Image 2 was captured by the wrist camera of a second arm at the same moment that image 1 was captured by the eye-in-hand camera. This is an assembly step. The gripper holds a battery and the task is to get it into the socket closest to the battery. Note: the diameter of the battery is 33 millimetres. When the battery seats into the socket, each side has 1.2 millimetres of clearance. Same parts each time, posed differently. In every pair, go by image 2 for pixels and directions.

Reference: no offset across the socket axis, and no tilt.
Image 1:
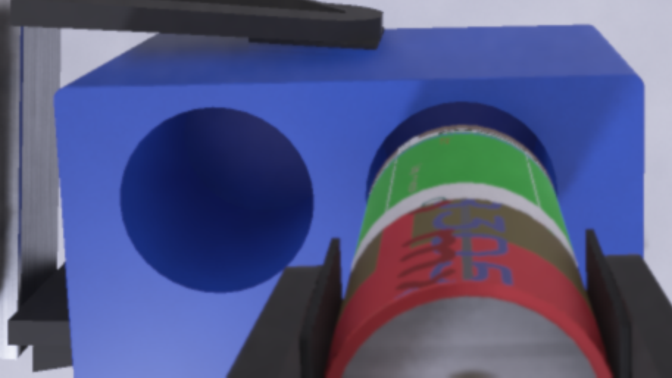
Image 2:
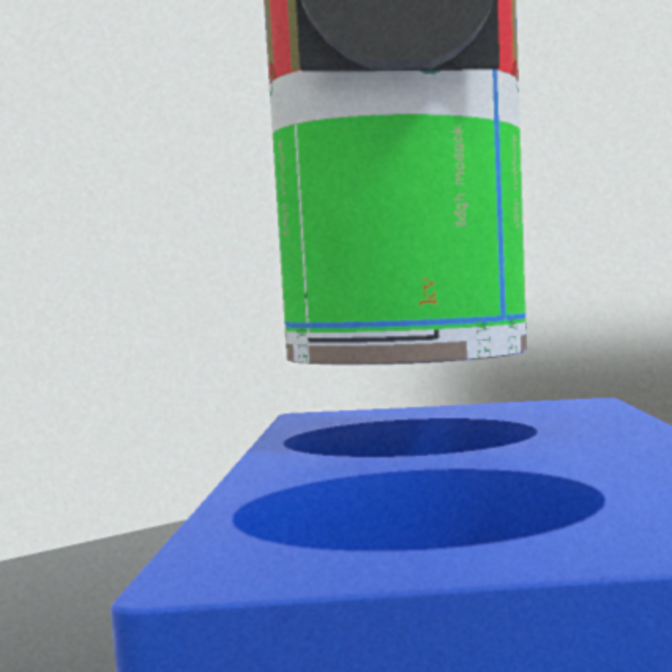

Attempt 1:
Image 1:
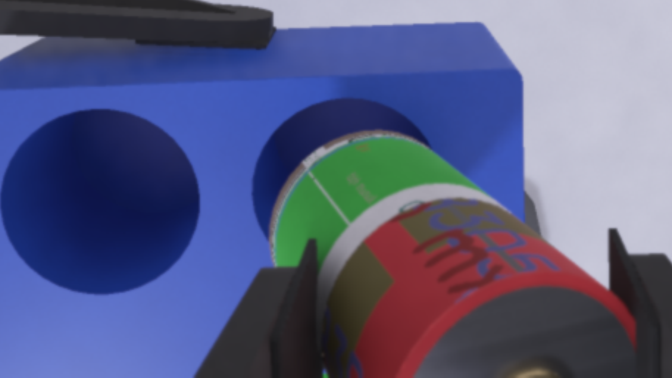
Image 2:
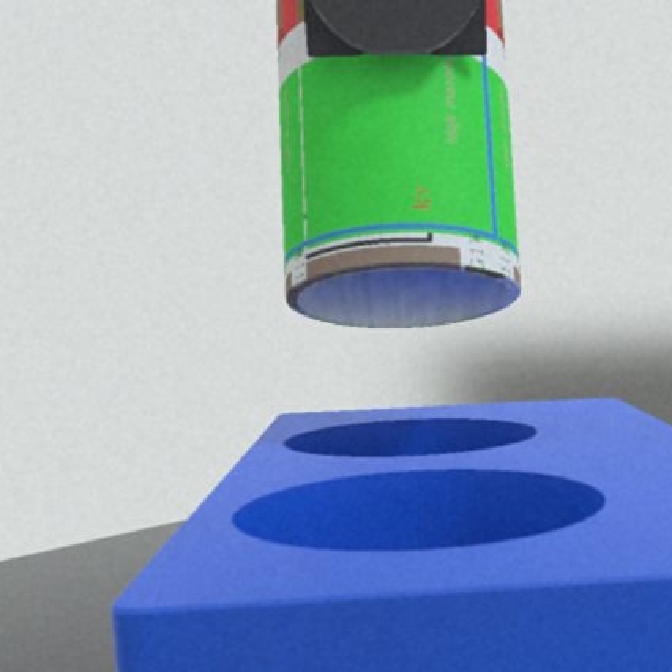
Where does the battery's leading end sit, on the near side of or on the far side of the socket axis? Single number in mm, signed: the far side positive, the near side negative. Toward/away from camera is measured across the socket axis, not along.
4
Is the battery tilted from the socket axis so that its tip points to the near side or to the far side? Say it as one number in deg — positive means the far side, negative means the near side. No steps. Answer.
-16.5
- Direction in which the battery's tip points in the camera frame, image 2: [0.06, 0.99, -0.15]

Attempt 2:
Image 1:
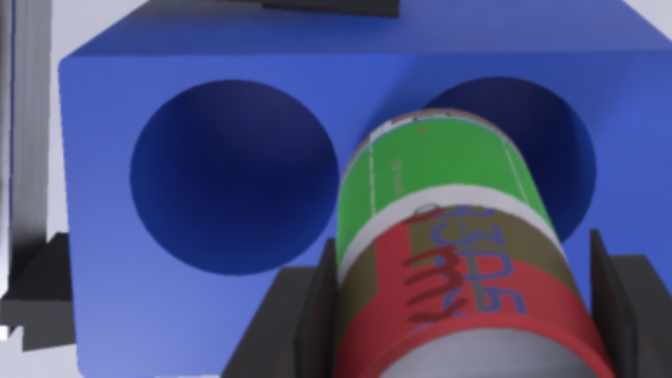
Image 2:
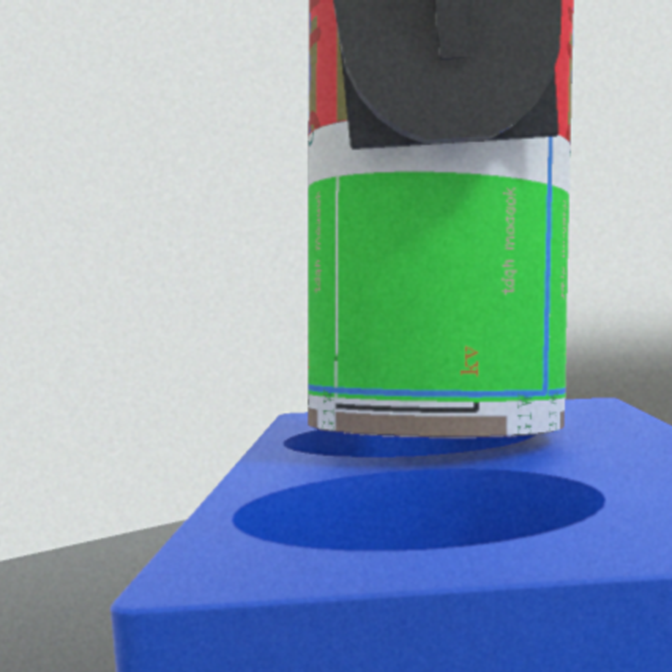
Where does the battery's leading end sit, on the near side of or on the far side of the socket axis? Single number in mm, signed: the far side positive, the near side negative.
-11
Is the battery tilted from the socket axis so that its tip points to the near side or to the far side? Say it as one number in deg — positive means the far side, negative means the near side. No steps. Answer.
-3.3
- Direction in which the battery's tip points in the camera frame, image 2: [-0.02, 1.00, 0.08]

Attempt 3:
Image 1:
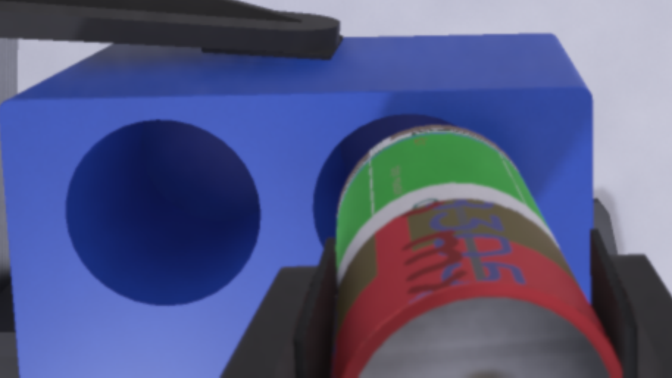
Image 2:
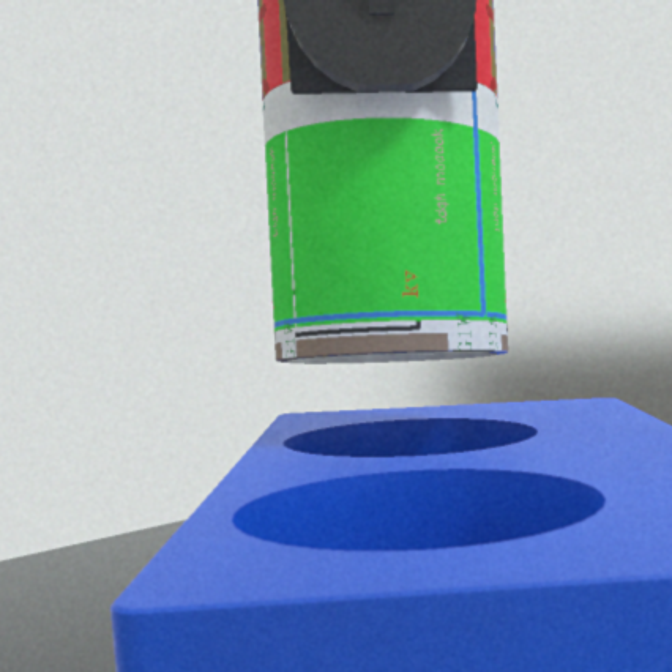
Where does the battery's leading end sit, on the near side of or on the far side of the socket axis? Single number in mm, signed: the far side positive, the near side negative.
5
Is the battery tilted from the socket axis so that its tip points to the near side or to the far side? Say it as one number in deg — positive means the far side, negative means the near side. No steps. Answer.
-6.0
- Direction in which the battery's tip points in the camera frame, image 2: [0.04, 1.00, 0.04]
